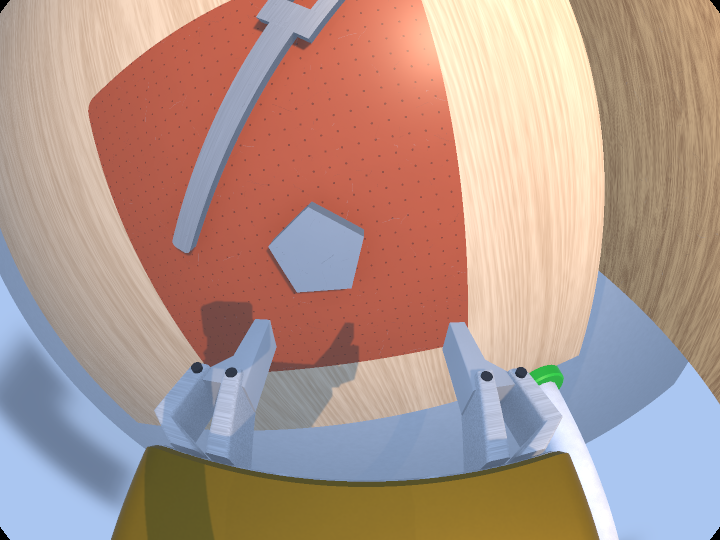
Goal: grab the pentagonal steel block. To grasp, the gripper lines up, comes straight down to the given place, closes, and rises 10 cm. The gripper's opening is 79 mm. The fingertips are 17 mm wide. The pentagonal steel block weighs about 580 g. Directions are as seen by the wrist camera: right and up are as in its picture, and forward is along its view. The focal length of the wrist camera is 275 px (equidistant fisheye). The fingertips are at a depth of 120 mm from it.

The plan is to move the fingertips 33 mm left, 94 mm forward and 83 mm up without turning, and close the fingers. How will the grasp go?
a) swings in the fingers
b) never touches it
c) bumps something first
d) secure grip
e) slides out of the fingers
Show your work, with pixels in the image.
Open fingertips: (271, 205) and (367, 204)
Their height above the table: 11 mm
Way in: clear.
The fingers overlap it by 6 mm from their tips.
They meet a corner or a slope.
That's too steep for friction to hold.
Answer: e

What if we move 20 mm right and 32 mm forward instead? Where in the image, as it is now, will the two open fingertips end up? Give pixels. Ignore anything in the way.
(324, 322) and (460, 322)

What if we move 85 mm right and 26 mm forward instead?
(441, 323) and (552, 317)
